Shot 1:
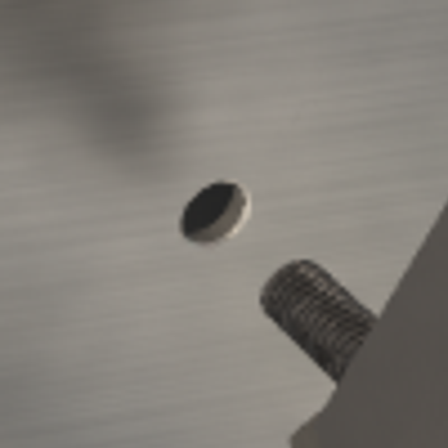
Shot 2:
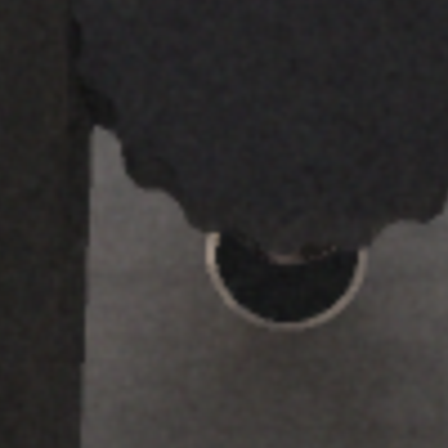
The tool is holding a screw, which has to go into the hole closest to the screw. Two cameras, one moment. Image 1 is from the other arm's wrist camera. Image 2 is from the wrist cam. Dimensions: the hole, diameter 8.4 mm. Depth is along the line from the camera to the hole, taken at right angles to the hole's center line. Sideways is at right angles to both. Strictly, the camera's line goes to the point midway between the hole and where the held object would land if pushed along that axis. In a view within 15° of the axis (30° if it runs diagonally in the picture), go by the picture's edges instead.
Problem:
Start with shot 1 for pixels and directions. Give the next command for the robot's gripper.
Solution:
It's lined up and straight, so guide it straight in.
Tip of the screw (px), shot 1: (290, 287)
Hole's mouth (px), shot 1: (215, 215)
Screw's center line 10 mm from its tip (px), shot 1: (340, 335)
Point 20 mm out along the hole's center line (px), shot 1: (307, 302)
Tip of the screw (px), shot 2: (289, 192)
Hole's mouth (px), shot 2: (286, 248)
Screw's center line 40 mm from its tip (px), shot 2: (304, 6)
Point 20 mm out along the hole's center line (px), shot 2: (291, 182)
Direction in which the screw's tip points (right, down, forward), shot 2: [0.02, 0.31, 0.95]
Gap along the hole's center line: 16 mm
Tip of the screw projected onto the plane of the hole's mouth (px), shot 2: (286, 245)
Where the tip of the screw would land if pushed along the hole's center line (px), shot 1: (215, 216)
